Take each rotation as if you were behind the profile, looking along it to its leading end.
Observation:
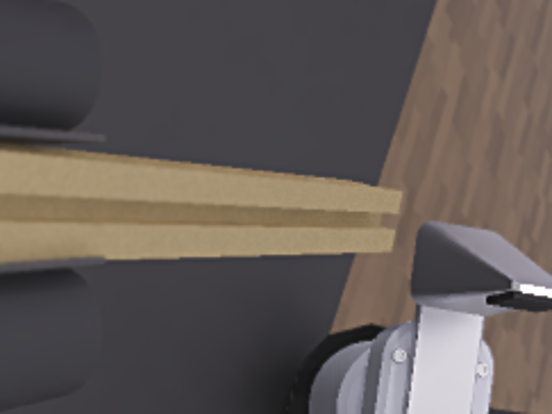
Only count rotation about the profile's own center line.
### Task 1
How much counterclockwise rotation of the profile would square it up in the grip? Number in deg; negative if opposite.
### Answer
11
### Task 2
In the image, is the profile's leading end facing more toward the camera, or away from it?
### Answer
Away
